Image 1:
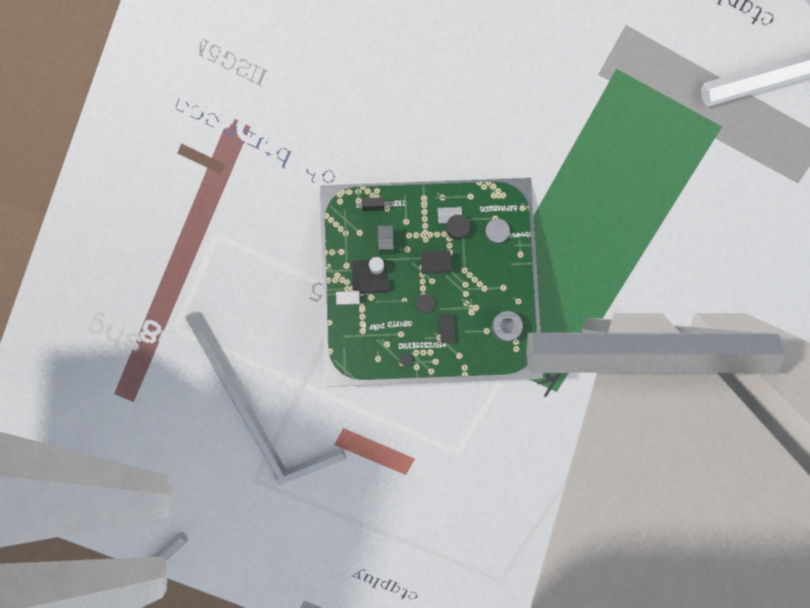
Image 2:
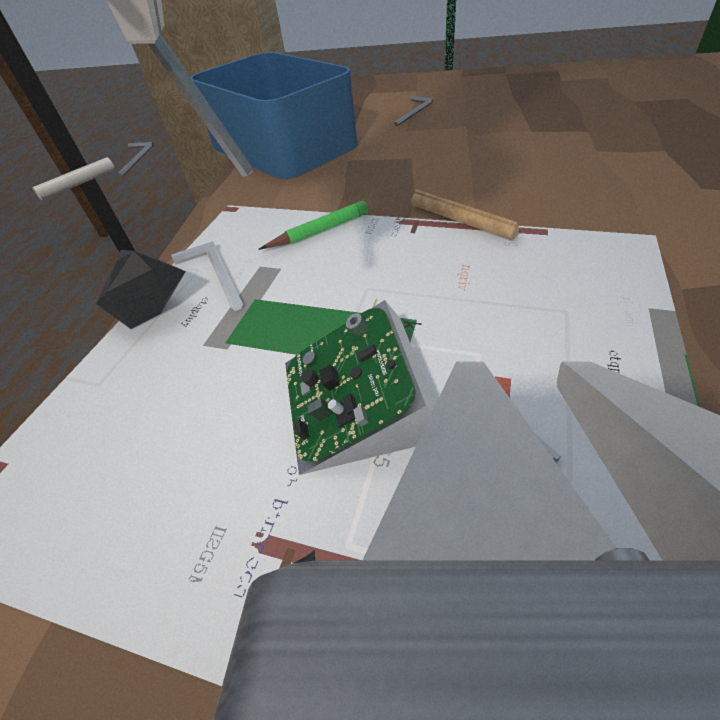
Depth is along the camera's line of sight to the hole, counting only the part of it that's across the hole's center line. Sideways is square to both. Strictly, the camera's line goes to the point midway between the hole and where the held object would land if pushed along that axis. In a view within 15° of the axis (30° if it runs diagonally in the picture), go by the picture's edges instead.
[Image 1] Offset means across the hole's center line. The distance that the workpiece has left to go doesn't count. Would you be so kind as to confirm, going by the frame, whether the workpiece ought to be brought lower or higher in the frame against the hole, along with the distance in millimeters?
Higher, 8.0 mm

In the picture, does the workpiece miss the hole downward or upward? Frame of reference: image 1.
It misses downward in the picture.

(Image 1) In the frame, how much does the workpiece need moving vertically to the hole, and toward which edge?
8.0 mm, toward the top edge

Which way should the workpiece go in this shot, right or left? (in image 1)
It should go left.

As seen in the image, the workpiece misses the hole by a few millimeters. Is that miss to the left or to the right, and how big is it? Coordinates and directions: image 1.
To the right, 6.3 mm

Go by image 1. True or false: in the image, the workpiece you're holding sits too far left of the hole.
False

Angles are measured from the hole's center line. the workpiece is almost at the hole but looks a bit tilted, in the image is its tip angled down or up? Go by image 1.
its tip is angled up.
